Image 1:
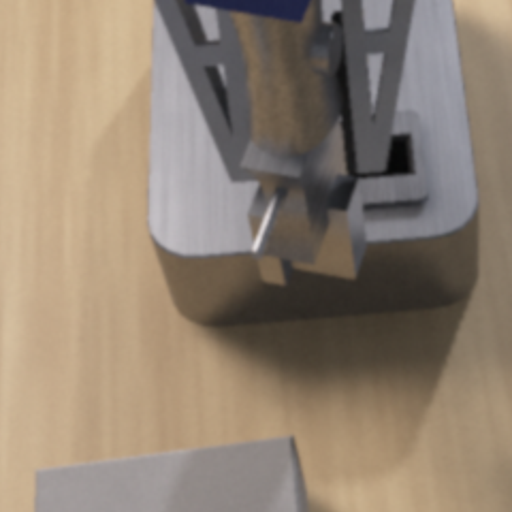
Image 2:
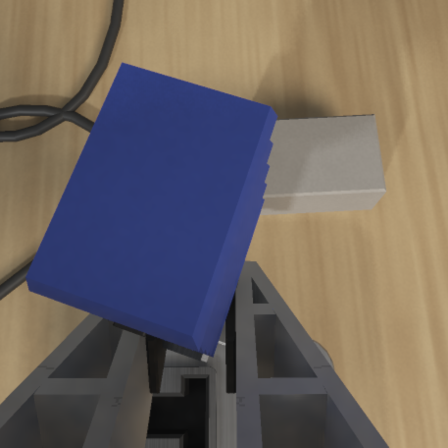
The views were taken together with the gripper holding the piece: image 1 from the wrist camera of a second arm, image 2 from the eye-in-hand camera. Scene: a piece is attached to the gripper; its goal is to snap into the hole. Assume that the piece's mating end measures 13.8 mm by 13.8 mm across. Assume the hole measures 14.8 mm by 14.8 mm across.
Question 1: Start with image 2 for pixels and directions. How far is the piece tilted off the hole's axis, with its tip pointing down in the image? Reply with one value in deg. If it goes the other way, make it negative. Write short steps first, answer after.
Tip at (209, 305)
50 mm back along its center line: (192, 269)
If it were straight, that would be at (193, 266)
The difference has a component of 2.2 px down in the image
At about 7.2 px/mm, that's 2.2 / 7.2 = 0.3 mm
Its tail end leans asin(0.3 / 50) = 0° that way
=> 0
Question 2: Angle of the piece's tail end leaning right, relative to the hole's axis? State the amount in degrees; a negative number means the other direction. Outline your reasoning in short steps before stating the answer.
Tip at (209, 305)
50 mm back along its center line: (192, 269)
If it were straight, that would be at (193, 266)
The difference has a component of 1.3 px left
At about 7.15 px/mm, that's 1.3 / 7.15 = 0.2 mm
Its tail end leans asin(0.2 / 50) = 0° that way
=> 0
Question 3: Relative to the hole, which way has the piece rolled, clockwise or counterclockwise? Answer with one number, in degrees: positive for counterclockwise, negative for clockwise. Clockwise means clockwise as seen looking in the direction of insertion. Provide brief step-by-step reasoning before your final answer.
Across its tip, its midline runs from (181, 295) to (237, 315)
Matched to the hole, that would run from (179, 305) to (238, 305)
So it's rolled about 19° clockwise
=> -19
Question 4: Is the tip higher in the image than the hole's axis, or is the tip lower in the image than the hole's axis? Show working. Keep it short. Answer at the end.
Tip at (209, 305), hole at (170, 415)
Gap along the axis ≈ 4.0 mm
Pushed straight in, it lands at (210, 307)
Its miss has a component of 107.9 px up in the image
Scale that way ≈ 4.79 px/mm
Offset = 107.9 / 4.79 = 22.5 mm
=> higher
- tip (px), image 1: (318, 255)
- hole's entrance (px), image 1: (364, 157)
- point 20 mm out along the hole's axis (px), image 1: (355, 72)
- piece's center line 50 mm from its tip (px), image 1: (279, 14)
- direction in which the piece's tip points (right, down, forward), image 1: [-0.01, 0.52, 0.85]
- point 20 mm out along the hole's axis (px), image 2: (159, 423)
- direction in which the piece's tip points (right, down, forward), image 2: [0.02, 0.34, 0.94]
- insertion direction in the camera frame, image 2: [0.01, 0.34, 0.94]
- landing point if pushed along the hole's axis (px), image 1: (321, 271)
